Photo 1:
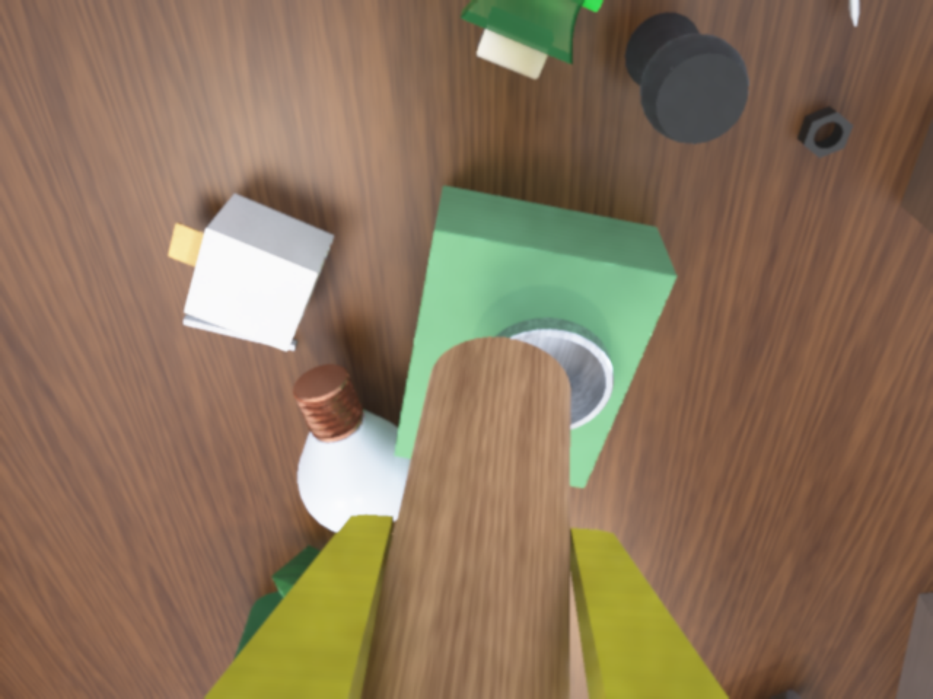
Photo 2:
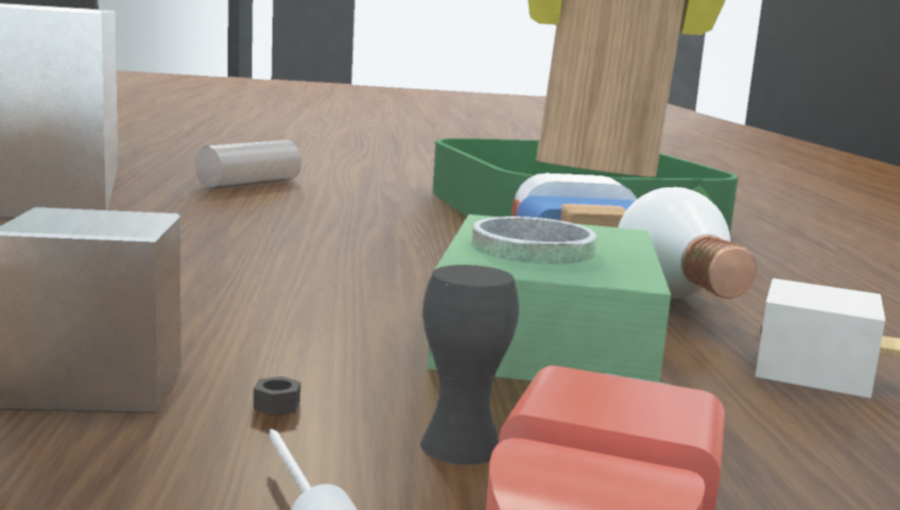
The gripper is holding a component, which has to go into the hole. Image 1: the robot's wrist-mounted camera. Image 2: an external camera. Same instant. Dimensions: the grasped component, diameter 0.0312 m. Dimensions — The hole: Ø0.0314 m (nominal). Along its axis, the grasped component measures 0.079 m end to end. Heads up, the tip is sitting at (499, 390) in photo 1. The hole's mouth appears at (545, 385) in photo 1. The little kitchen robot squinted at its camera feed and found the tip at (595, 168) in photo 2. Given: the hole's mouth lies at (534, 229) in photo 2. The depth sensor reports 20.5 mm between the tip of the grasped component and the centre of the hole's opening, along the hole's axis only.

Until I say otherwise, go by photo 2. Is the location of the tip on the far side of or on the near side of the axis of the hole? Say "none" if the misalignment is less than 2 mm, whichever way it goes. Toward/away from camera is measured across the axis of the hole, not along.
Near side
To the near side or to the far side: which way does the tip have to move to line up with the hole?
Far side
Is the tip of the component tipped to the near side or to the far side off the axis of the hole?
Near side
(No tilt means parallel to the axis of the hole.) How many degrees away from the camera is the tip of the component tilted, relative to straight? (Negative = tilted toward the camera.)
-6°
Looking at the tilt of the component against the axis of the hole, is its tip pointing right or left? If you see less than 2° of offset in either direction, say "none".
Left
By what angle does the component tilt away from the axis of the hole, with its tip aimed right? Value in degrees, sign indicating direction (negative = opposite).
-3
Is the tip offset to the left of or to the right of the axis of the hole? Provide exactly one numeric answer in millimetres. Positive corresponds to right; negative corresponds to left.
14.8
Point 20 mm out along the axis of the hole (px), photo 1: (549, 440)
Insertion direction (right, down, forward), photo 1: [0.05, -0.58, 0.81]
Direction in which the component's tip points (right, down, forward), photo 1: [0.13, -0.64, 0.75]
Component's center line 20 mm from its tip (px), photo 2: (607, 91)
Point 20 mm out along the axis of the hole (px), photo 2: (540, 159)
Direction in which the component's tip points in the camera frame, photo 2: [-0.13, 0.98, 0.14]
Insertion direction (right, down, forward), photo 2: [-0.06, 0.97, 0.24]
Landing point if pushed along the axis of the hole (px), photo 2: (587, 244)
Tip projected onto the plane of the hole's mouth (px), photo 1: (499, 336)
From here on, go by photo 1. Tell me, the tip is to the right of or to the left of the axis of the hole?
Left
